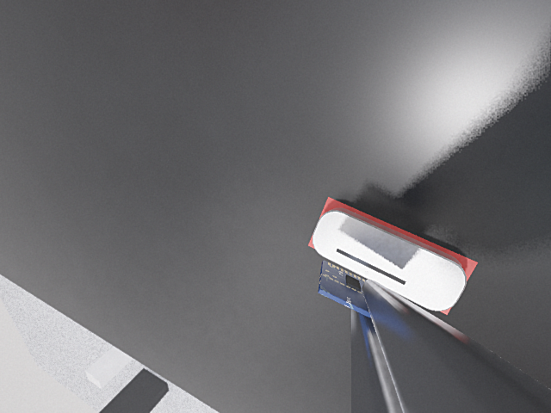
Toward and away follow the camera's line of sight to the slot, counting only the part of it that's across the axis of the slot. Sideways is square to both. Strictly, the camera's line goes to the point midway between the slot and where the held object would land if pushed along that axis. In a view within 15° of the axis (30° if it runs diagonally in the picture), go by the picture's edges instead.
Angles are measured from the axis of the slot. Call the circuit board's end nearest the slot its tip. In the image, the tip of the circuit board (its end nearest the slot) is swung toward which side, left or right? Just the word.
left
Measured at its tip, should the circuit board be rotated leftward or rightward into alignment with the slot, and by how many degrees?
Rightward, 11°
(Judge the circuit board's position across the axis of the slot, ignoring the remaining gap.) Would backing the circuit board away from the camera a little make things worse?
Yes
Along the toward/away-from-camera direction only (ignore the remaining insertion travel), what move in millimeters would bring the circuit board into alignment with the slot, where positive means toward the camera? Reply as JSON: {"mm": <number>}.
{"mm": 1.3}
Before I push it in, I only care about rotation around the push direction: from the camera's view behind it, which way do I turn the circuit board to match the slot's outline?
Counterclockwise
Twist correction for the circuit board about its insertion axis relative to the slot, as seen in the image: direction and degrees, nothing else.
counterclockwise 2°
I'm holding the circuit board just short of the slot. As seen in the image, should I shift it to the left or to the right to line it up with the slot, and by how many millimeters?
To the right, 1.9 mm
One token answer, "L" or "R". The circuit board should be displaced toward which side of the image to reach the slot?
R
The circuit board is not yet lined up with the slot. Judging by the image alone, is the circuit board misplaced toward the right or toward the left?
Toward the left
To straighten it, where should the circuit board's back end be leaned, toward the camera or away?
It should be leaned away from the camera.
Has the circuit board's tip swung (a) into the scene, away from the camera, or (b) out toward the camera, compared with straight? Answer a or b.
a
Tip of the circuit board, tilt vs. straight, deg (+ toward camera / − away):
-7°
